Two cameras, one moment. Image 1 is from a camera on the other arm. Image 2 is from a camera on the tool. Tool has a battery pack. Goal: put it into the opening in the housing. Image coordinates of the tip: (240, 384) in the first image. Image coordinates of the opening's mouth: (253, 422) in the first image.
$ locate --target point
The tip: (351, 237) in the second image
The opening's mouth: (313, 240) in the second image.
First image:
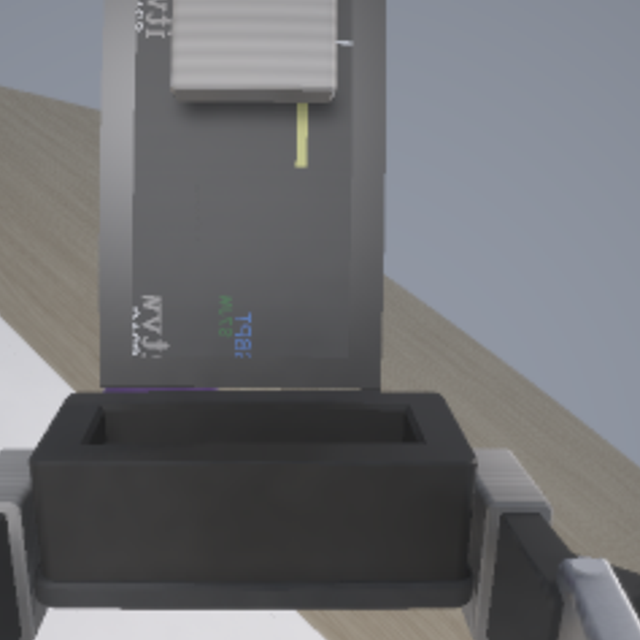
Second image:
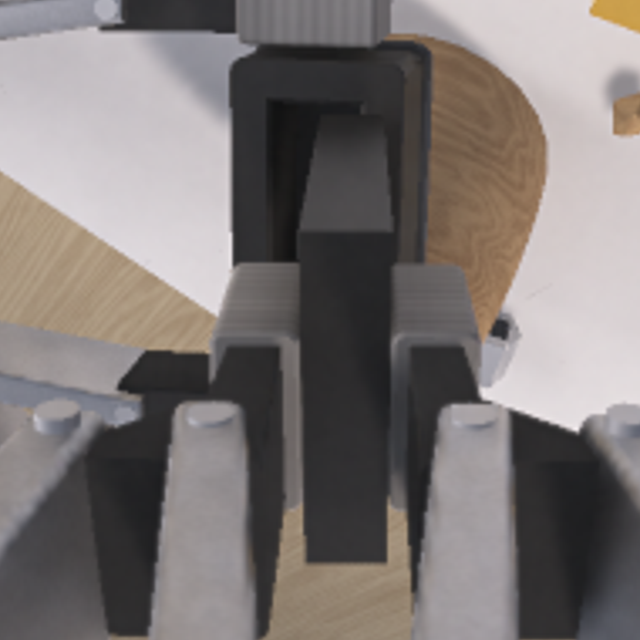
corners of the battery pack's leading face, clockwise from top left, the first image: (100, 387), (110, 380), (371, 383), (380, 390)
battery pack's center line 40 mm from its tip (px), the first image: (243, 138)
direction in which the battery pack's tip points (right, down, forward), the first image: [-0.01, 0.97, 0.24]
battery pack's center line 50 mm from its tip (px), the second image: (347, 348)
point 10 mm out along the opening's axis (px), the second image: (299, 256)
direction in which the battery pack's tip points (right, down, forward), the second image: [-0.01, -0.38, 0.92]
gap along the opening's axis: 3.6 mm
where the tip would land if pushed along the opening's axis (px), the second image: (355, 231)
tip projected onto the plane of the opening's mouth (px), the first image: (240, 405)
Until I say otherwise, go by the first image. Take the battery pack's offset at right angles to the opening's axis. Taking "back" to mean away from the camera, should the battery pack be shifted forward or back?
forward
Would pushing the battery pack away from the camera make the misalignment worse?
Yes
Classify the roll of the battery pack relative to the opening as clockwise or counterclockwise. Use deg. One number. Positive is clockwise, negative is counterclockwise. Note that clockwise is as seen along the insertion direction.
-0.6
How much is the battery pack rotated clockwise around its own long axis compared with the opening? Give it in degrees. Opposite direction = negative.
-0.6
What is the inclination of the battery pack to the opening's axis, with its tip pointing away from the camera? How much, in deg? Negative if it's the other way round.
-11.8
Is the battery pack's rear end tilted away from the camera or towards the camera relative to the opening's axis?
away
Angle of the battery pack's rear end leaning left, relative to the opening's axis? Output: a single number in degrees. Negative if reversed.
-1.0
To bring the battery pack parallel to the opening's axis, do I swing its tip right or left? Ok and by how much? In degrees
right, 1.0°
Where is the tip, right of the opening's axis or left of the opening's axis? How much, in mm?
left, 2.1 mm
